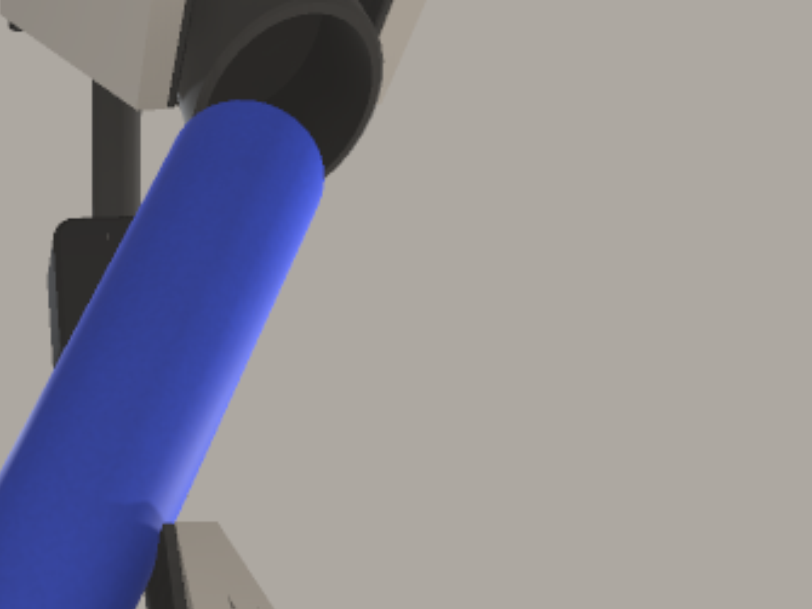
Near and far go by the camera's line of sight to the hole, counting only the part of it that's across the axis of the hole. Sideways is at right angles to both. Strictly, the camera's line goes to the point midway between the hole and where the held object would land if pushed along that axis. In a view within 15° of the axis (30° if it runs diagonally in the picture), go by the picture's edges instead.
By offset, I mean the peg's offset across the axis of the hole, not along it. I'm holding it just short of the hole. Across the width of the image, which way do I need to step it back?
To the right.

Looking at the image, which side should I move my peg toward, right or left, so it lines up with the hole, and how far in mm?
Right, 5.8 mm

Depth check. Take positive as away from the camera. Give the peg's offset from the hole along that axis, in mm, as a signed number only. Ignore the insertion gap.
+0.9

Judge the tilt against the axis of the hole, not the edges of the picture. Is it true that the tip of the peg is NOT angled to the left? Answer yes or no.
yes

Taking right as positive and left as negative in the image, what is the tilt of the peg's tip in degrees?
31°

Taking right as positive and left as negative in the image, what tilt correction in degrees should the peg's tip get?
-31°
